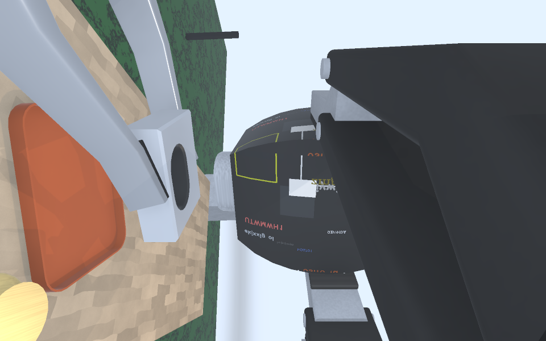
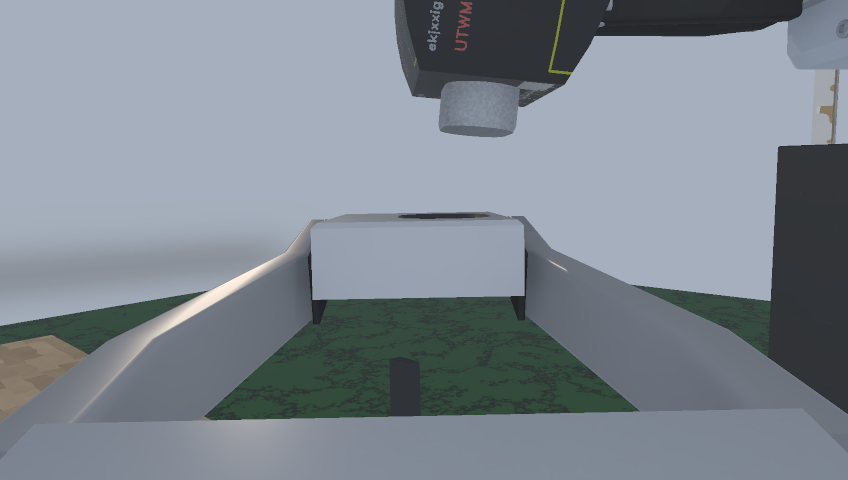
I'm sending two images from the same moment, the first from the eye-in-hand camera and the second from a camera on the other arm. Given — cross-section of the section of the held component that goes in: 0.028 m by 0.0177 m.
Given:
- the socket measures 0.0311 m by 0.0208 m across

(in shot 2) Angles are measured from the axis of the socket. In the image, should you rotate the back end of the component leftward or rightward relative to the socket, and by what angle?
Leftward, 6°

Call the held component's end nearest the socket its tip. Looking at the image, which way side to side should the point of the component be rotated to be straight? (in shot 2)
Right

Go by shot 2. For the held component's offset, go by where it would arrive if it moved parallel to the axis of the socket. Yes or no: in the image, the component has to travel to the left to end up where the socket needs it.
Yes

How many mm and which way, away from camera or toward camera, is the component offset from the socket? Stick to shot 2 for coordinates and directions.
1.1 mm toward the camera.
